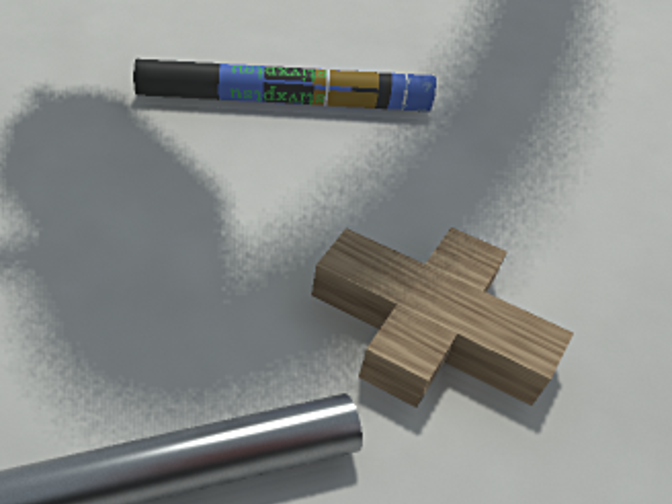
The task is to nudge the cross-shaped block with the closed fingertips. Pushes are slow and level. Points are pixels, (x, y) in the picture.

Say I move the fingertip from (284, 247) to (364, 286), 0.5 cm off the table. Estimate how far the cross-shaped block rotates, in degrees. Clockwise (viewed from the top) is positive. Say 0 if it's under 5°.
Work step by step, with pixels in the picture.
In the picture, it goes mostly right.
The center of mass is at (434, 313). Projected to the push's height, it's at (432, 319).
The push's line passes through the center of mass.
Pushing right, through the center of mass, slides it with almost no turn.
Answer: 0
